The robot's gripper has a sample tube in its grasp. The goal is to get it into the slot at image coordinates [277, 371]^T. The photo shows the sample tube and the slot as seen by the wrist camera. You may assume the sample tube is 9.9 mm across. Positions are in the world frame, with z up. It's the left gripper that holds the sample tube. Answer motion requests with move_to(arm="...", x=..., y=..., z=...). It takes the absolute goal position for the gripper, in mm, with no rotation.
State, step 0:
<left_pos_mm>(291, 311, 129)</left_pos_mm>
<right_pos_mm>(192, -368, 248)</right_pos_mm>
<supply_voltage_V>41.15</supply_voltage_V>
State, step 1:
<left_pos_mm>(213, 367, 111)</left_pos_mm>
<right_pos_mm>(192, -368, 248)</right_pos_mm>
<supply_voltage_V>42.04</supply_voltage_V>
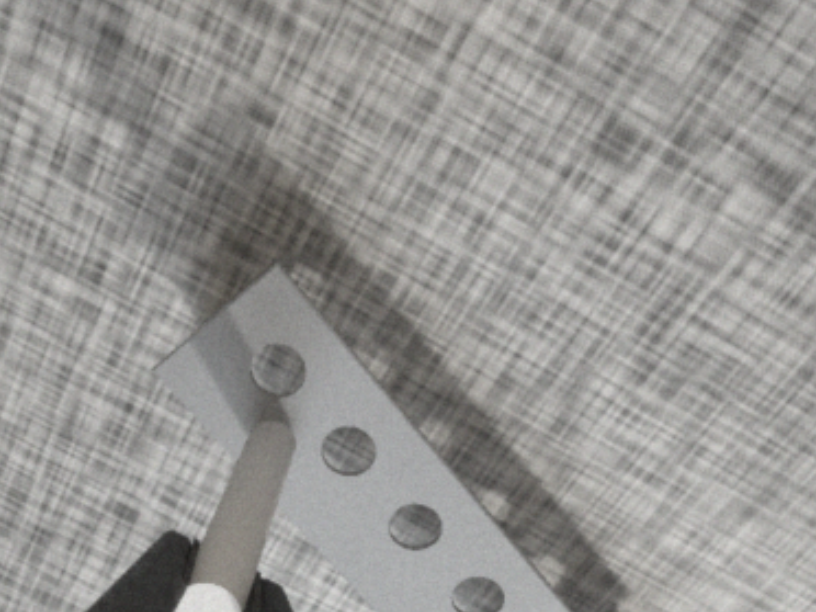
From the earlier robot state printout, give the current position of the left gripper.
(213, 367, 111)
